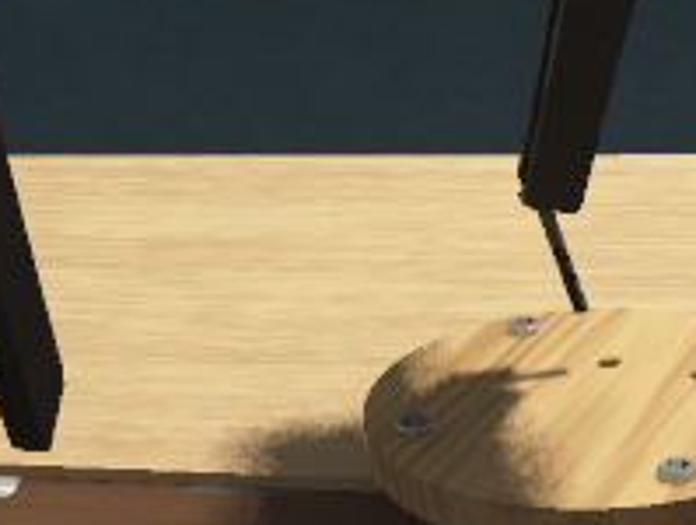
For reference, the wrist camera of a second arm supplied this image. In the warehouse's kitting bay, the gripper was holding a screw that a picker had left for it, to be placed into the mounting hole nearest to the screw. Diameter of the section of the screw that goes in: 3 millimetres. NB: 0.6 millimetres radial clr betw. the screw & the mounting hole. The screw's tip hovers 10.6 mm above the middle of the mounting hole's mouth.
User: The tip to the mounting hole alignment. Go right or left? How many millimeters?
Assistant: Right, 4.5 mm

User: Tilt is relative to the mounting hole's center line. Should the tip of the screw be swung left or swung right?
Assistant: It should be swung left.

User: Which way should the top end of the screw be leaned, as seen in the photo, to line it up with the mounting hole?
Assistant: Right

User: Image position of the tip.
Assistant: (581, 310)

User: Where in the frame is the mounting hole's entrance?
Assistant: (608, 361)

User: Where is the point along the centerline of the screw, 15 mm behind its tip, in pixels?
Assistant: (554, 235)

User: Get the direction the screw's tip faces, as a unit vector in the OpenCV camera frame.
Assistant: [0.35, 0.89, 0.29]

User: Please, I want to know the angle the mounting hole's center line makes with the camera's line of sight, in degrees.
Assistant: 66 degrees

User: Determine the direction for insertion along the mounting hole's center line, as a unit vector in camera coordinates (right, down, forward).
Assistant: [0.07, 0.91, 0.42]

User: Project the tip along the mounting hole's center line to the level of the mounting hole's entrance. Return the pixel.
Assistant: (583, 363)

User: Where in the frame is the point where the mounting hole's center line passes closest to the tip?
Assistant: (606, 308)
